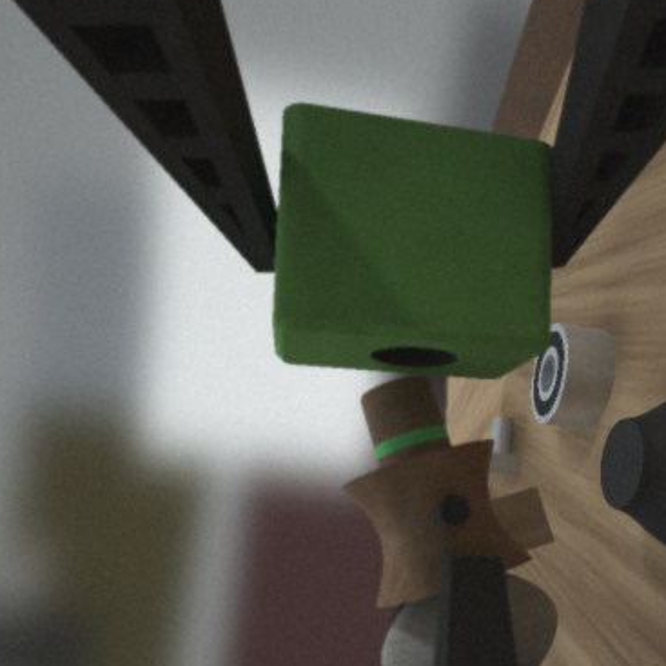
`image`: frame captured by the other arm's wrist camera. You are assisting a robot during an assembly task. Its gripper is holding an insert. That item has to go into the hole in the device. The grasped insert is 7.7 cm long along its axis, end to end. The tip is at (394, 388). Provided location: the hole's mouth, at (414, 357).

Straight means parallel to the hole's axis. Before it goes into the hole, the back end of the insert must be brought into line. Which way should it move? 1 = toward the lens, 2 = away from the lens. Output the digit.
2

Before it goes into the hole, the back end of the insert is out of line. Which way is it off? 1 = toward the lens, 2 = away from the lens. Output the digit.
1

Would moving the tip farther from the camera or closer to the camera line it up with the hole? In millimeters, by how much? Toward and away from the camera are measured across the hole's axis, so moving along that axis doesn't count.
12 mm closer

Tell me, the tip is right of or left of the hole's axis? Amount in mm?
3 mm left

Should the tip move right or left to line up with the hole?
right

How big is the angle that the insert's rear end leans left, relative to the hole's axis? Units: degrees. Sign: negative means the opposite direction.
-18.8

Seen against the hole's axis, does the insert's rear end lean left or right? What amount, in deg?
18.8° right

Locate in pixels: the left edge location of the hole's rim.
(370, 355)

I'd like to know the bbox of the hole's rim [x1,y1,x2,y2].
[370, 346, 457, 367]

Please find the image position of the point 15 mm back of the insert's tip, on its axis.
(421, 473)

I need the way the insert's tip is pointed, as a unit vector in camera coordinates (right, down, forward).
[-0.30, -0.95, 0.13]

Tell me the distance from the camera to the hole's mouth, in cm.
9.5 cm

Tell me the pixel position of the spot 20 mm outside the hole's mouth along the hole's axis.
(409, 491)

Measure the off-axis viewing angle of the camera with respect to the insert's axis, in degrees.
76.3

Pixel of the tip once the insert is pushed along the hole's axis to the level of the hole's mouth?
(395, 373)

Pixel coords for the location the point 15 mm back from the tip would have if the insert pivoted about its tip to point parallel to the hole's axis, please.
(391, 477)
